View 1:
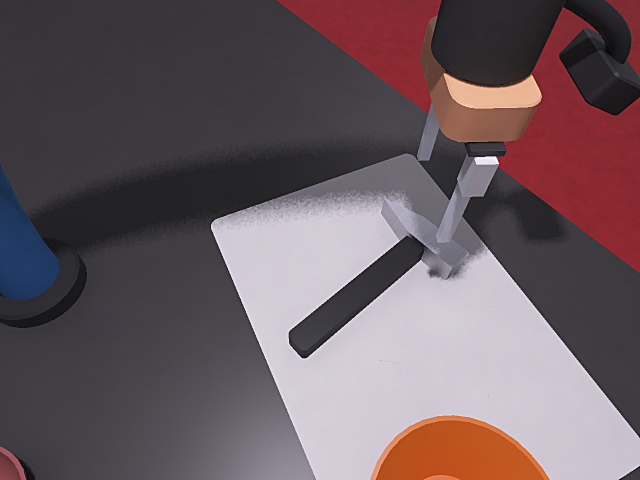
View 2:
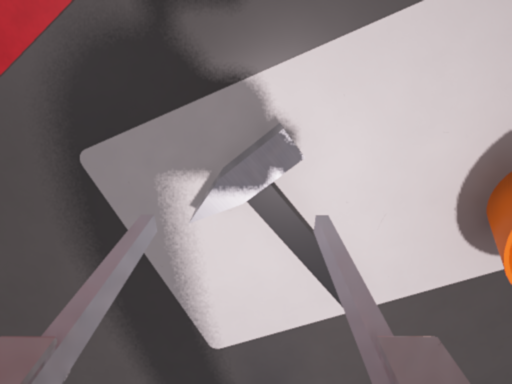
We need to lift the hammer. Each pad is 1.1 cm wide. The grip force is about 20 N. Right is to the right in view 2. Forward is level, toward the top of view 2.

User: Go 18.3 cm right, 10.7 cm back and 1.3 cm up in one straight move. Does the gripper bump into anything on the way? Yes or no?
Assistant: No
